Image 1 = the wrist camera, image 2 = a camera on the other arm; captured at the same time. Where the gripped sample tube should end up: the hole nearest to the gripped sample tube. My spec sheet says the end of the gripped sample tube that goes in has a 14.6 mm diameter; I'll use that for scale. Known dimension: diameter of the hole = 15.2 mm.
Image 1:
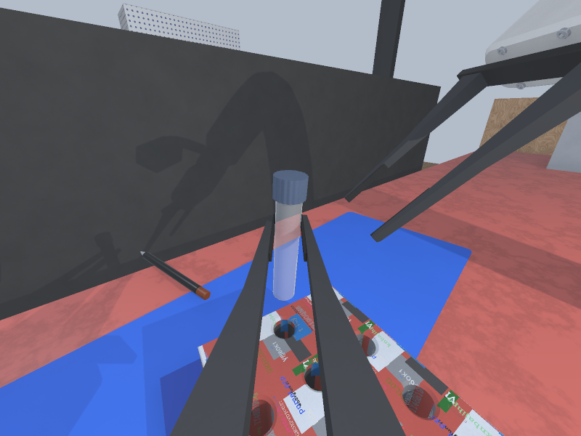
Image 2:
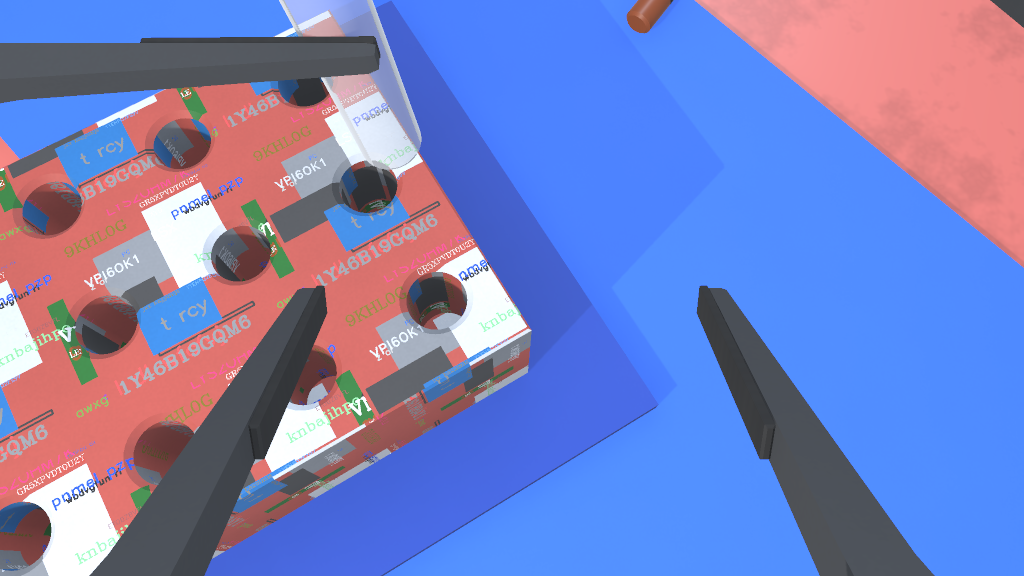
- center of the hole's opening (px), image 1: (284, 327)
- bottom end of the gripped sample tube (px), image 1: (283, 293)
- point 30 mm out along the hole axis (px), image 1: (284, 292)
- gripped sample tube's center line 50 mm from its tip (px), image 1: (287, 229)
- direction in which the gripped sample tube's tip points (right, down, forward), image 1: [-0.05, 0.89, 0.46]
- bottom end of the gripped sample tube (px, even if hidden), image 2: (391, 142)
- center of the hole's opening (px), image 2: (367, 183)
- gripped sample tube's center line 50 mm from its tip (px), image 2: (336, 21)
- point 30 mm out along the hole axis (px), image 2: (346, 125)
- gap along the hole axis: 21 mm
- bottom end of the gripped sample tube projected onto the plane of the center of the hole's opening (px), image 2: (402, 182)
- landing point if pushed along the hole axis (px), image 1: (283, 316)
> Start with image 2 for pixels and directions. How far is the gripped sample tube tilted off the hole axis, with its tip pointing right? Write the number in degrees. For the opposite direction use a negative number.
4
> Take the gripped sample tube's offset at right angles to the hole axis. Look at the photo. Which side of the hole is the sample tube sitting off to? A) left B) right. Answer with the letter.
B
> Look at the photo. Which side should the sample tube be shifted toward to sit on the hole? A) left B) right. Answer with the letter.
A
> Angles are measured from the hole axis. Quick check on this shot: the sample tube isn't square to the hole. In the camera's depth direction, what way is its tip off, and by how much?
Away from the camera, 2°
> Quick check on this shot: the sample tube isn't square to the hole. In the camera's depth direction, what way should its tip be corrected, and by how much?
Toward the camera, 2°
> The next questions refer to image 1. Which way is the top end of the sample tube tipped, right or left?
It's tipped right.
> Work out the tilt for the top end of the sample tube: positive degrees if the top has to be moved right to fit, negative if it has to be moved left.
-3°
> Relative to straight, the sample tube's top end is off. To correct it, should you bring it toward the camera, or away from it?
away
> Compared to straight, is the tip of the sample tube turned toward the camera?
No
